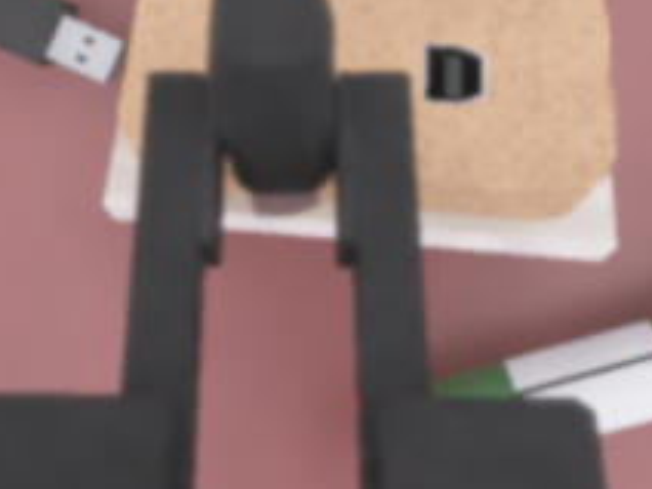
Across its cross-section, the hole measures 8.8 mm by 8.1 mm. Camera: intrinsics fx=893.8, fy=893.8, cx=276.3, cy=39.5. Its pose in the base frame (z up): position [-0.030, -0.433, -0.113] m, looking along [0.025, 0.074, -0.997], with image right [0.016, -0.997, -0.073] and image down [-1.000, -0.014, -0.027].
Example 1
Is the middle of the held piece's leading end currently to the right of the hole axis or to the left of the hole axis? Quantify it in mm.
left, 18.2 mm

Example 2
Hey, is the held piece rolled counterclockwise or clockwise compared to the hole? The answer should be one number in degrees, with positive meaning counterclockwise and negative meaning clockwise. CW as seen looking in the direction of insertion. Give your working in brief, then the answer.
Across its tip, its midline runs from [255, 182] to [319, 182]
Matched to the hole, that would run from [255, 180] to [319, 185]
So it's rolled about 5° counterclockwise
So: 5

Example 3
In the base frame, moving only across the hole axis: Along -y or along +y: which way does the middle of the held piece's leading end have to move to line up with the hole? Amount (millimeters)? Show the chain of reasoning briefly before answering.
Move right ≈ 18.2 mm, along [-0.16, -0.99, 0.05]
Move to the far side ≈ 26.1 mm, along [0.88, -0.17, -0.43]
y: 18.2 × -0.99 + 26.1 × -0.17 = -22.5 mm
So: -y, 22.5 mm

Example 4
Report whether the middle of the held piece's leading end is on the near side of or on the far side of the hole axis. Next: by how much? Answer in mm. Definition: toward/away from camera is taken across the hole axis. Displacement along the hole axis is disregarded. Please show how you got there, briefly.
Tip at [287, 182], hole at [454, 74]
Gap along the axis ≈ 17.6 mm
Pushed straight in, it lands at [290, 225]
Its miss has a component of 178.8 px to the near side
Scale that way ≈ 6.85 px/mm
Offset = 178.8 / 6.85 = 26.1 mm
So: near side, 26.1 mm

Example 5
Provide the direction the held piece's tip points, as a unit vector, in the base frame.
[-0.44, 0.01, -0.90]

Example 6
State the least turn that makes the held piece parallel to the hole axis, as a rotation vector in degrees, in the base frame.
[1, 0, 0]

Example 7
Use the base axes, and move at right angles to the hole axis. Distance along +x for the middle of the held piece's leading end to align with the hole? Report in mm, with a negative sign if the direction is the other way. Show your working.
Move right ≈ 18.2 mm, along [-0.16, -0.99, 0.05]
Move to the far side ≈ 26.1 mm, along [0.88, -0.17, -0.43]
x: 18.2 × -0.16 + 26.1 × 0.88 = 20.1 mm
So: 20.1
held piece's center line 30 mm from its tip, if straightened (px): [278, 69]
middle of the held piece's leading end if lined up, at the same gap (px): [474, 14]
